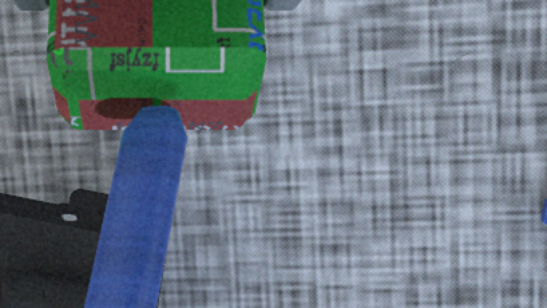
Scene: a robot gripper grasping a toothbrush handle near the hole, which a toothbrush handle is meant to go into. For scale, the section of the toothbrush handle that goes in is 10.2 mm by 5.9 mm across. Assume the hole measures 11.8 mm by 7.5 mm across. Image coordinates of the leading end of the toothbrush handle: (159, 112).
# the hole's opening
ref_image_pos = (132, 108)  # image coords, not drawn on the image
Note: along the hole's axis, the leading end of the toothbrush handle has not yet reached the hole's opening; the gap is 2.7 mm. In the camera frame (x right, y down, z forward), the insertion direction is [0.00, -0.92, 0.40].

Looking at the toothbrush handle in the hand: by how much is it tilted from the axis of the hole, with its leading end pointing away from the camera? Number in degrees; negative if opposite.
0.6
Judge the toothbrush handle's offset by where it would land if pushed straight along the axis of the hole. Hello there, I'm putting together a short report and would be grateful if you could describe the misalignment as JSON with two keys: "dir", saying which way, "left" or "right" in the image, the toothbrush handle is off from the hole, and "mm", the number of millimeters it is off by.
{"dir": "right", "mm": 4.0}
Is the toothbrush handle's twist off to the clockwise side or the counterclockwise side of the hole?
counterclockwise
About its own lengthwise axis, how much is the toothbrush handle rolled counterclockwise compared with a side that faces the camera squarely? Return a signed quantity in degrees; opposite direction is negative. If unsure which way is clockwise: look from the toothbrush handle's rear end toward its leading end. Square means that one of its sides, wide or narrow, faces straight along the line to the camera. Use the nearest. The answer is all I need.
32.0
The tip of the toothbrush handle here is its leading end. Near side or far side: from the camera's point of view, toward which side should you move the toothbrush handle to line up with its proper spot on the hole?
Far side
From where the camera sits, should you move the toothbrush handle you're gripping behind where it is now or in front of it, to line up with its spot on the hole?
Behind
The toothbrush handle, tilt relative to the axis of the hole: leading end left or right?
right
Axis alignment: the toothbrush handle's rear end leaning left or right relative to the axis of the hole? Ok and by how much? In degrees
left, 10.3°
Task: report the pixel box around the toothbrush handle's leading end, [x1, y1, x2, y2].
[140, 105, 179, 118]
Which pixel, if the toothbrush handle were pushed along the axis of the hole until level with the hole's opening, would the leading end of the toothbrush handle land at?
(159, 96)
